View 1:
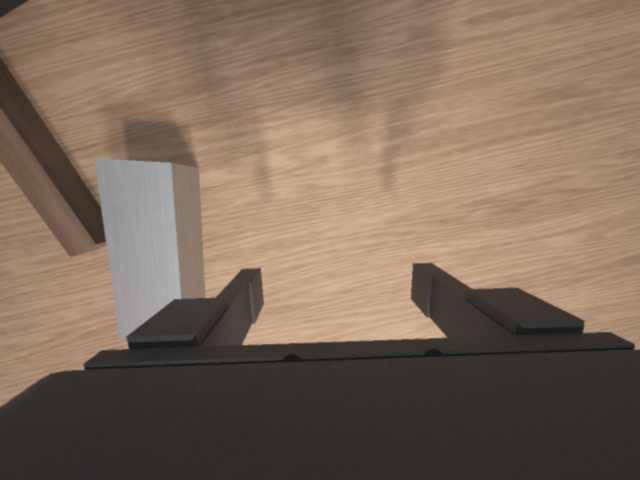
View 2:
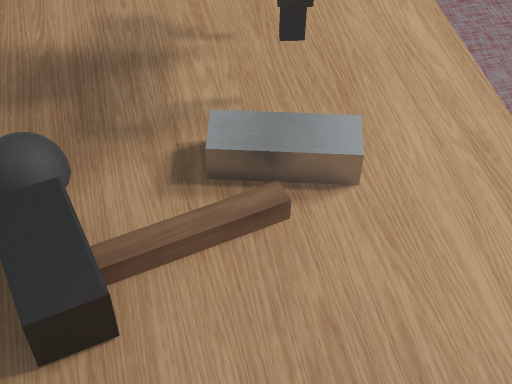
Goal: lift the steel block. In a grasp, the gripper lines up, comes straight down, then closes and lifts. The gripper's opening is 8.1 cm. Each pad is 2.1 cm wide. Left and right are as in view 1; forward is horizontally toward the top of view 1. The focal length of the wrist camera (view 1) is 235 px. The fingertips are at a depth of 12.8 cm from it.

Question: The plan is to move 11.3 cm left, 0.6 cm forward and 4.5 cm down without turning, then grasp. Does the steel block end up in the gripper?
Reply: Yes

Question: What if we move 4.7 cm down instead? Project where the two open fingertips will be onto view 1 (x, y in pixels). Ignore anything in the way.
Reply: (276, 260) and (386, 256)

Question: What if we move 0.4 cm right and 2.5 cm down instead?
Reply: (277, 270) and (401, 266)
